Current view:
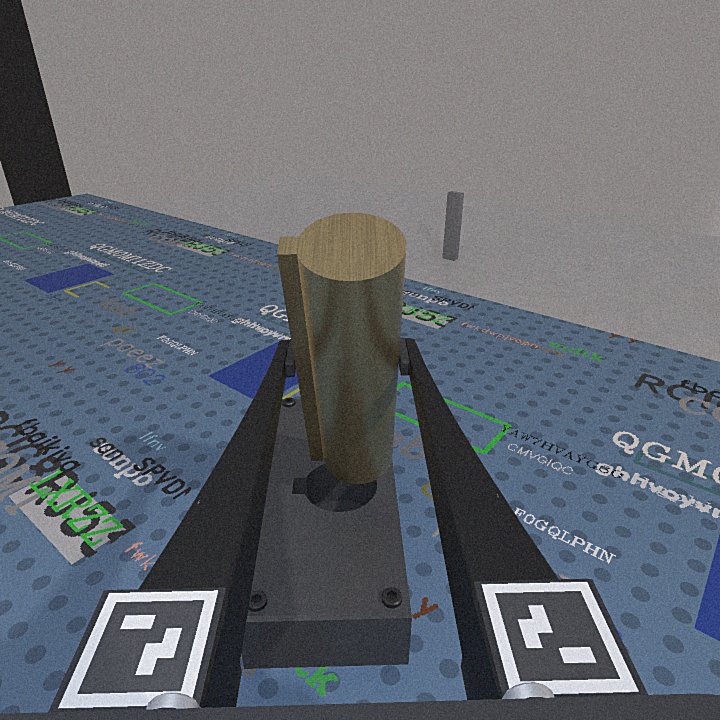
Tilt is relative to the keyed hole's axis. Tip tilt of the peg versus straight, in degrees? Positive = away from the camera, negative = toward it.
+20°

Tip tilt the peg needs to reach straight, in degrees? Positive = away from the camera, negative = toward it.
-20°

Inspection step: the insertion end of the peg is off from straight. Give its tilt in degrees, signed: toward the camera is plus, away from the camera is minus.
-20°

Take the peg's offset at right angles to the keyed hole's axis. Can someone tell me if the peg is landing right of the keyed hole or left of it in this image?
It's landing right of it.

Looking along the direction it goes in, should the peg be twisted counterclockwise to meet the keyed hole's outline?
Yes.

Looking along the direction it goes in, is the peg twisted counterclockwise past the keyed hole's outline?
No.
